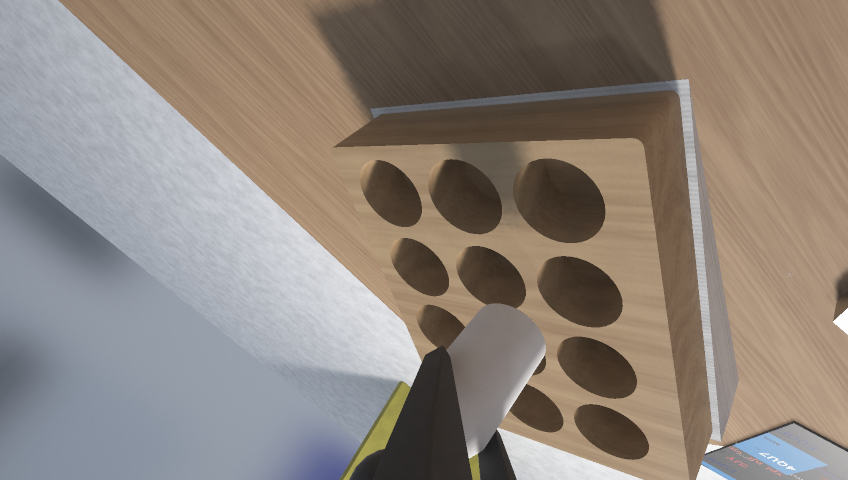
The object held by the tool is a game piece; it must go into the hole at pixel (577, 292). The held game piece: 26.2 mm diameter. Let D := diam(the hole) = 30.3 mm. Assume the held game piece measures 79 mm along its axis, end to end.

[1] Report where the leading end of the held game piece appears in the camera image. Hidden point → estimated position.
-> (510, 334)

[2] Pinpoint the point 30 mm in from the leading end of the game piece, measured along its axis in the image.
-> (465, 395)

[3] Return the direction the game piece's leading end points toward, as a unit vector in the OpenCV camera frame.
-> [0.56, -0.52, 0.65]

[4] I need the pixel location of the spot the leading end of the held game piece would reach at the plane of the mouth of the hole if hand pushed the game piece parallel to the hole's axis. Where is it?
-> (537, 297)

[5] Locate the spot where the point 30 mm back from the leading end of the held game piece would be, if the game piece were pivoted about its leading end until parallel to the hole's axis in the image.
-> (463, 398)

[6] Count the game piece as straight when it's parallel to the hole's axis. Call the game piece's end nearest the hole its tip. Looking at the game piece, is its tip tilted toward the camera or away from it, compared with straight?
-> away

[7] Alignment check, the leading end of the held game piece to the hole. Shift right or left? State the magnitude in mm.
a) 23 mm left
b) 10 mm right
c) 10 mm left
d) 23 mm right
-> b

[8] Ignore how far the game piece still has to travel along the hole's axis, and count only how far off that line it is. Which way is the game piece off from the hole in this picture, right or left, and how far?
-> Left, 10 mm

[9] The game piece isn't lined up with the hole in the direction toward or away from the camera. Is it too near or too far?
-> Too far

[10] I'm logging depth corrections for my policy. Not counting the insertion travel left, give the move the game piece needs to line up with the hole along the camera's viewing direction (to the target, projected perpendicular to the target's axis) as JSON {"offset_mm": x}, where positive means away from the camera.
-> {"offset_mm": -14}
